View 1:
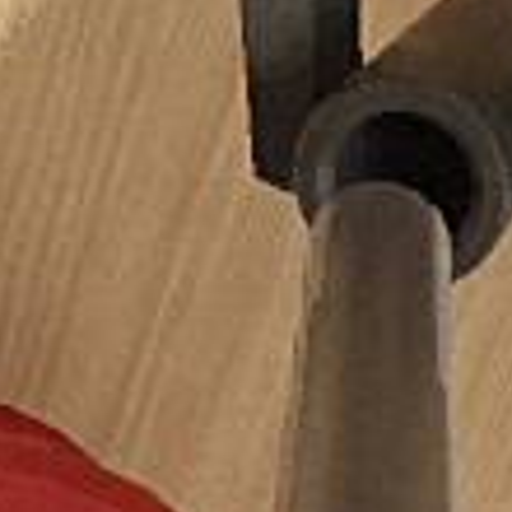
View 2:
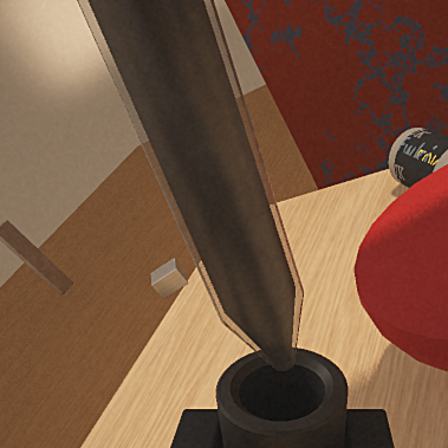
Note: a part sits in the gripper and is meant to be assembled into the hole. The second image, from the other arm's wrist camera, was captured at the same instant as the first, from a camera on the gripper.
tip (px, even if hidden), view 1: (381, 201)
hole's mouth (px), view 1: (398, 188)
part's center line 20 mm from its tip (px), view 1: (376, 309)
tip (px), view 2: (284, 364)
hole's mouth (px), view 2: (282, 384)
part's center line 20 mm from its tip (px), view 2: (229, 218)
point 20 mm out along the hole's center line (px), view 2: (276, 244)
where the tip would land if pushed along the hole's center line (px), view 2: (285, 384)
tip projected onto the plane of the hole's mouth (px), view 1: (393, 188)
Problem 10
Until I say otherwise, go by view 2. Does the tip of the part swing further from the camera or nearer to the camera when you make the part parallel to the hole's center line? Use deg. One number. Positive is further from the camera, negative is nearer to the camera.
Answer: 3
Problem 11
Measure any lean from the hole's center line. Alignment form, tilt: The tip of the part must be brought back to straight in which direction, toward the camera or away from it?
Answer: The tip must be brought back 3° away from the camera.
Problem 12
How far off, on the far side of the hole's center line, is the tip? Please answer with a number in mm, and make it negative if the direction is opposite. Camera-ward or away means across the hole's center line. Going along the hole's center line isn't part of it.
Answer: 0
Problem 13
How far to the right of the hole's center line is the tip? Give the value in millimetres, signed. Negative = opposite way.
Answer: 0
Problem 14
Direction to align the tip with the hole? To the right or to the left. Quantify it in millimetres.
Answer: 0 mm
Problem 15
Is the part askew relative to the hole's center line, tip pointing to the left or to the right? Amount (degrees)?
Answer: 15 degrees right
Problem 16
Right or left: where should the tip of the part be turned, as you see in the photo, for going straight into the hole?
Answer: left
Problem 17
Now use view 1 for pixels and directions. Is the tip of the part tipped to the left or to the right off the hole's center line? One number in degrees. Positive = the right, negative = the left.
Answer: -16
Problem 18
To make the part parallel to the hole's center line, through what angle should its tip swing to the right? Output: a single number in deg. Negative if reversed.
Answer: 16
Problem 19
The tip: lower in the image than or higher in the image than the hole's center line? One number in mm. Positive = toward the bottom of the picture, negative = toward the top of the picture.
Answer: 0
